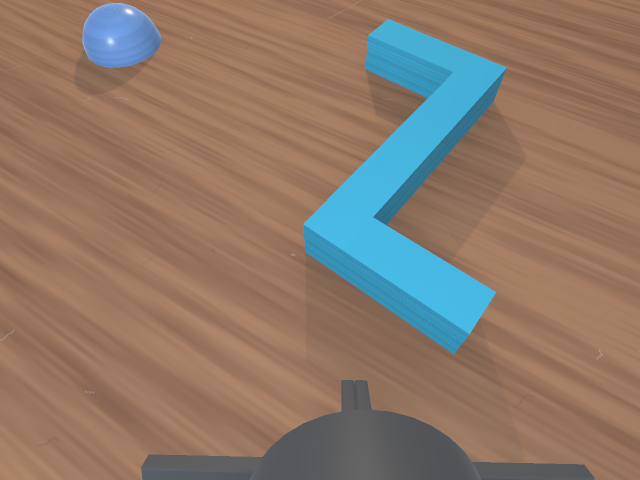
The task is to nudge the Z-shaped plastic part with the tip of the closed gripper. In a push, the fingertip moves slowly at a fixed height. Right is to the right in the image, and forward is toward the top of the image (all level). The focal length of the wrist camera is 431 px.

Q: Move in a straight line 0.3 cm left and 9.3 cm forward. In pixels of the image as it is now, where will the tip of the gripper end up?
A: (339, 208)

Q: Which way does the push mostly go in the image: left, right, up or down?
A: up

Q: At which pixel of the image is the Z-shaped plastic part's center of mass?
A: (414, 152)

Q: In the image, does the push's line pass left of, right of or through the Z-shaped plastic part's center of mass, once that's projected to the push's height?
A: Left of it

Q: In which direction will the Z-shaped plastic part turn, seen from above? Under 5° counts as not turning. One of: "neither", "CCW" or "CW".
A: CW

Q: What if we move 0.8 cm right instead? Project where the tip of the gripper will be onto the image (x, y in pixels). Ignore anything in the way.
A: (372, 395)
